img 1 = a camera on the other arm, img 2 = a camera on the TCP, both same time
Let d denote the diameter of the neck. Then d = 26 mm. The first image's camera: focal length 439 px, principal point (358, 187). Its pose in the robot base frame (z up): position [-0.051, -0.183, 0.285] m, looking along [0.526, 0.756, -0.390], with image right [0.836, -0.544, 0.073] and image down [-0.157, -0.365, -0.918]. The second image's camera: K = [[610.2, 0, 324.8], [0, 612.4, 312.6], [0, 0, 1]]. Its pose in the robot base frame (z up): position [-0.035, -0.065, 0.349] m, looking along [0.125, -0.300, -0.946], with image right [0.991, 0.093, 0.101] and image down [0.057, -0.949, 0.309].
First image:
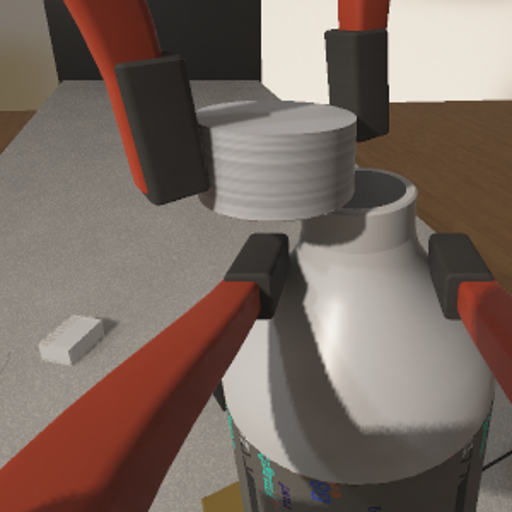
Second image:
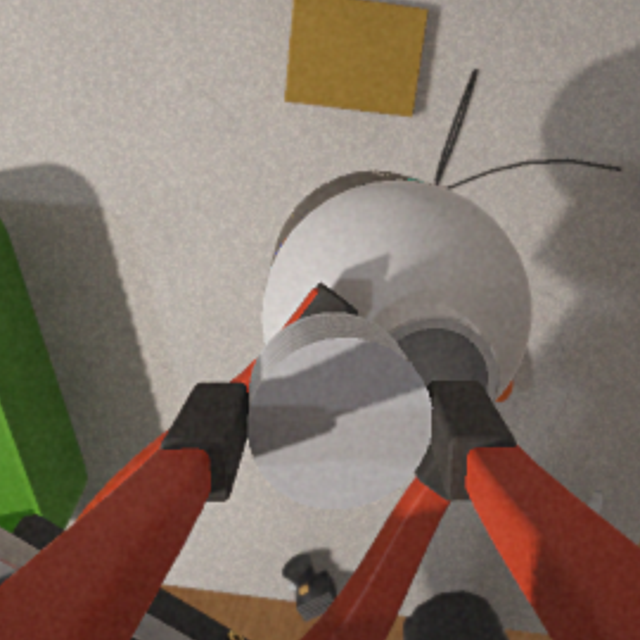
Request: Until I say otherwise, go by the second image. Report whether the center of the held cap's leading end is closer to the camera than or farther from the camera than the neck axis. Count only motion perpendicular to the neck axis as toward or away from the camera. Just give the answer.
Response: closer
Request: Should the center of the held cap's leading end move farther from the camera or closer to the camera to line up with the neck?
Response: farther
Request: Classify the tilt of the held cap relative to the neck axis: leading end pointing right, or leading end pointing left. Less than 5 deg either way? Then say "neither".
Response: neither
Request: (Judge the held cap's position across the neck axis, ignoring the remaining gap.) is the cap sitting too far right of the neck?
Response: no
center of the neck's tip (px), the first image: (358, 187)
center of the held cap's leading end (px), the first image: (278, 190)
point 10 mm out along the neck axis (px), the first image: (357, 144)
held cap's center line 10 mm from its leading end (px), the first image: (277, 139)
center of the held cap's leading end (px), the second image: (330, 390)
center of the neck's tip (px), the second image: (431, 382)
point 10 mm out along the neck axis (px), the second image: (443, 404)
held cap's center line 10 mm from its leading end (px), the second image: (337, 414)
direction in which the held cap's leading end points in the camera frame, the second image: [-0.10, -0.26, 0.96]
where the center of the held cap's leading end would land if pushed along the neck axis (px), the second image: (329, 381)
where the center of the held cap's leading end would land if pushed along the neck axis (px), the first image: (279, 210)
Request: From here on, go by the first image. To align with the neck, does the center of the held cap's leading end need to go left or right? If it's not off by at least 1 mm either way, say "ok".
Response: right
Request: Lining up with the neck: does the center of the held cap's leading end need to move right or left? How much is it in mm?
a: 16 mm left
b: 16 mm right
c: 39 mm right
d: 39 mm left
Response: b
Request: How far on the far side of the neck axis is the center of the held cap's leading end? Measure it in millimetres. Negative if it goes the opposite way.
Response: -10
